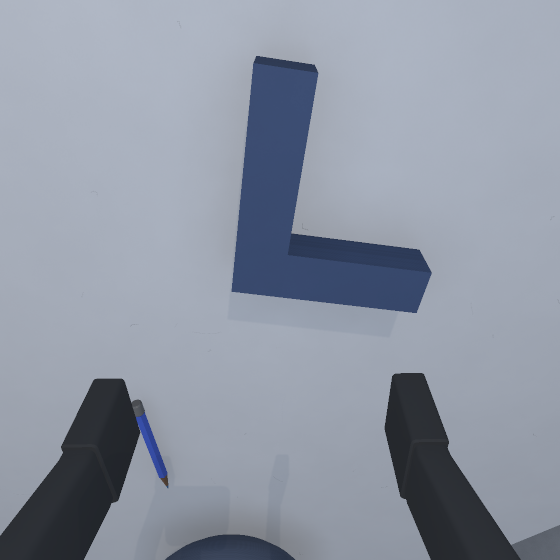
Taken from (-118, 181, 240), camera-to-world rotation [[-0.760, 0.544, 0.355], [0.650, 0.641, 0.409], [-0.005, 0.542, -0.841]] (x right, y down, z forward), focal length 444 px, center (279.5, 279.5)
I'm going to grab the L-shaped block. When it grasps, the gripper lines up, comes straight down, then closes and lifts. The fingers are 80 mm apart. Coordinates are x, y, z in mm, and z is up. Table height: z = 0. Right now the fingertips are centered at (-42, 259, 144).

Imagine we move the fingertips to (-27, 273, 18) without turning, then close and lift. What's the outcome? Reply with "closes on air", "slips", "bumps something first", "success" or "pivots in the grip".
bumps something first

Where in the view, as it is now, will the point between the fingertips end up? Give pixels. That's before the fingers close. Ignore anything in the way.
(264, 259)

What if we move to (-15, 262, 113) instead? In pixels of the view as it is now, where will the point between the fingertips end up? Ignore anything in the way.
(216, 378)

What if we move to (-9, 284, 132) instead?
(239, 452)
